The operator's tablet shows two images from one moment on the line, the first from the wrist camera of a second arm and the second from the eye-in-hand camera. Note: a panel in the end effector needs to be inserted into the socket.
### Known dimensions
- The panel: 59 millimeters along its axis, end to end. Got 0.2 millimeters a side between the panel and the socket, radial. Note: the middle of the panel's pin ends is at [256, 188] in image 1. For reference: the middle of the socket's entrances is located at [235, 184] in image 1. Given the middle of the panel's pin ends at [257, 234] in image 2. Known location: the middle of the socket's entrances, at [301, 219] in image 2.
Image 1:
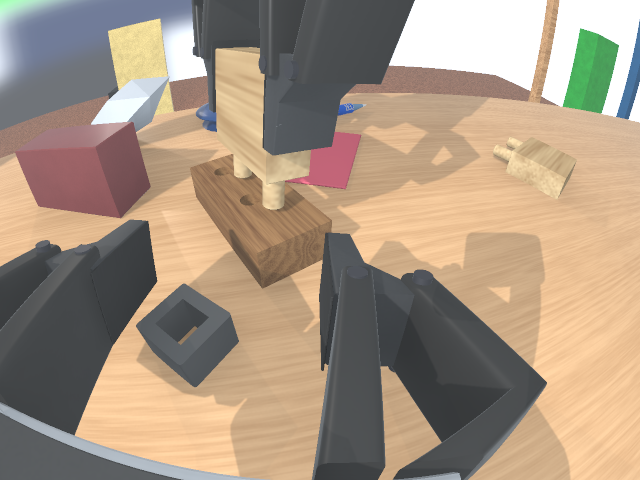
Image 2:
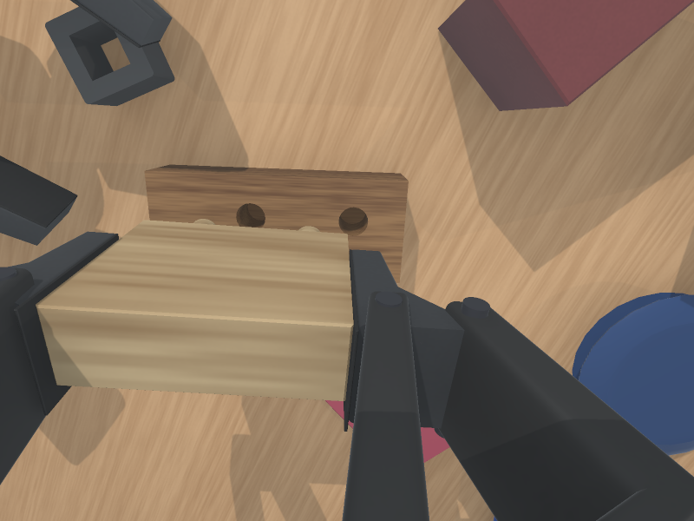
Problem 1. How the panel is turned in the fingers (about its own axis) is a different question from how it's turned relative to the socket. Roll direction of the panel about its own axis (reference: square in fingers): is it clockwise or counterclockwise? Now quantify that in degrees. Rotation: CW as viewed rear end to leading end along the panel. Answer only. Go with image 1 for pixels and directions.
0.0°
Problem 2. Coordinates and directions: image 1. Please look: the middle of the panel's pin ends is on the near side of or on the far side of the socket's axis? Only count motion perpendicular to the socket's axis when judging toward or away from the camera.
near side
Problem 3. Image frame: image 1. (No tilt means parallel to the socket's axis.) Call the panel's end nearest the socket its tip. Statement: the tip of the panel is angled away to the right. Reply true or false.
false
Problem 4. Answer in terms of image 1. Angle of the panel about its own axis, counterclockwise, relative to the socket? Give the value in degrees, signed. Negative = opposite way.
-2.3
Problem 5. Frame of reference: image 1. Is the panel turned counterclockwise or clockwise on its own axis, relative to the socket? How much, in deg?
clockwise, 2.3°
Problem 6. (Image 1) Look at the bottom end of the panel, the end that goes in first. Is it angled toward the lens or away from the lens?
toward
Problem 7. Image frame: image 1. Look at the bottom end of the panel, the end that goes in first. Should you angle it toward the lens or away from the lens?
away
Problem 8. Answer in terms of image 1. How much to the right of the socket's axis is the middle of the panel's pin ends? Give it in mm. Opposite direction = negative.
9.3
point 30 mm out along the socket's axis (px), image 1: [227, 123]
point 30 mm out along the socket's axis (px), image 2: [289, 248]
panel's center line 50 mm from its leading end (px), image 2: [212, 328]
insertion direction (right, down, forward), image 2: [0.02, -0.30, 0.95]
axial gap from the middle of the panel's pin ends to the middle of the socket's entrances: 2.4 mm
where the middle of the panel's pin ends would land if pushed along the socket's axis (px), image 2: [259, 232]
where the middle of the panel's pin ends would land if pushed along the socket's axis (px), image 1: [257, 193]
